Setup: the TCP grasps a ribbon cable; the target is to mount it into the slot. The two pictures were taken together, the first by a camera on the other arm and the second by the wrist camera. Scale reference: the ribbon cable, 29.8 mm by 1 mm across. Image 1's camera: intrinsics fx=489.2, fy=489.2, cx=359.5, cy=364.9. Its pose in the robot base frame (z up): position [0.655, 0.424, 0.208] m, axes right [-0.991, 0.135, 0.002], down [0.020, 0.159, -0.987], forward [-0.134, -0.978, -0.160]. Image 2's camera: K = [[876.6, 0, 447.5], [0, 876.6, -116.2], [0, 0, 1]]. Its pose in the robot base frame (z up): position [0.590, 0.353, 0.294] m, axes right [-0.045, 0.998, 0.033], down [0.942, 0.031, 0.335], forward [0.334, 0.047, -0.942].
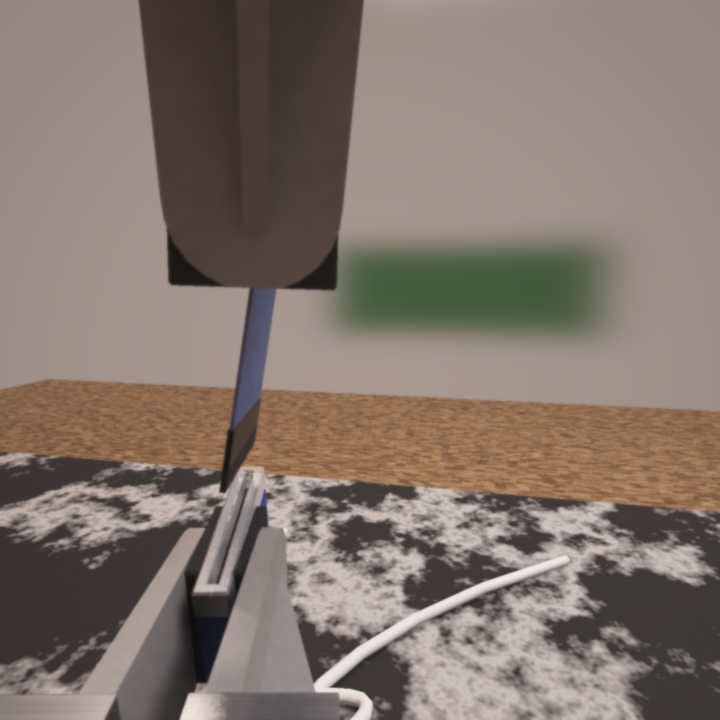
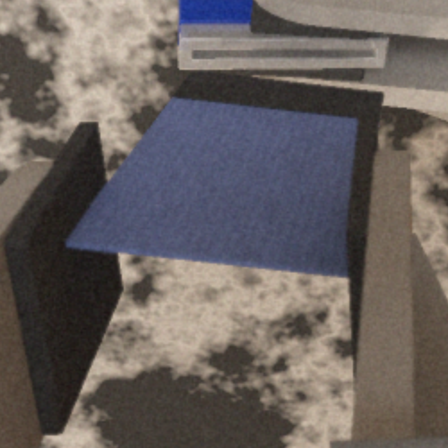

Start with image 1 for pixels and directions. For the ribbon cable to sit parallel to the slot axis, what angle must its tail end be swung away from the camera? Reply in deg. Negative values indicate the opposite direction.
-15

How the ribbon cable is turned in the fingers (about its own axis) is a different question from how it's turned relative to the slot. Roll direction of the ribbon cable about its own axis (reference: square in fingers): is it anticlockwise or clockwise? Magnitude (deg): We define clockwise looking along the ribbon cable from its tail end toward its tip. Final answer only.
clockwise, 8°

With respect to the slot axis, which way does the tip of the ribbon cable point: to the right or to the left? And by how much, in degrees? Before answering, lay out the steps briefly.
Tip at [239, 463]
30 mm back along its center line: [263, 301]
If it were straight, that would be at [223, 306]
The difference has a component of 42.9 px to the right
At about 6.06 px/mm, that's 42.9 / 6.06 = 7.1 mm
Its tail end leans asin(7.1 / 30) = 14° that way, so its tip points to the left
Final answer: left, 14°

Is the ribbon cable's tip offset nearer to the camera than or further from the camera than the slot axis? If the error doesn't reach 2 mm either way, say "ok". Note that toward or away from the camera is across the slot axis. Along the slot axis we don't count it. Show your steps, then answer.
Image 1: tip at [239, 463], slot at [233, 518]
Image 2: tip at [288, 83], slot at [287, 54]
Let g be the gap along the axis, d the offset away from image 1's camera, and s the offset to the right in image 1
s ≈ 2.2 mm
In image 1 it looks 9.4 mm out along the axis: 0.77 g + 0.64 d - 0.01 s = 9.4
In image 2 it looks -0.7 mm across the axis (right is positive): -1.0 d = -0.7
Solving: g = 11.7 mm, d = 0.7 mm
Final answer: ok

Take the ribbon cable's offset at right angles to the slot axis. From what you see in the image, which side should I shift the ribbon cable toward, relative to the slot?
The left
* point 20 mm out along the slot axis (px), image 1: [223, 427]
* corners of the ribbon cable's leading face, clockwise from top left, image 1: [249, 442], [254, 443], [225, 492], [219, 492]
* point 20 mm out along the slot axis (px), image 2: [302, 126]
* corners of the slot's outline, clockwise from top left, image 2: [193, 50], [376, 50], [375, 58], [192, 59]
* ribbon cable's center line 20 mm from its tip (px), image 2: [261, 143]
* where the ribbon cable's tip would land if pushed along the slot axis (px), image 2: [280, 45]
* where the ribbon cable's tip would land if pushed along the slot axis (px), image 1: [244, 513]

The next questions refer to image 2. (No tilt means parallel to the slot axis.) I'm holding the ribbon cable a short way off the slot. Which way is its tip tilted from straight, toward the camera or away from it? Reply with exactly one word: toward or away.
away
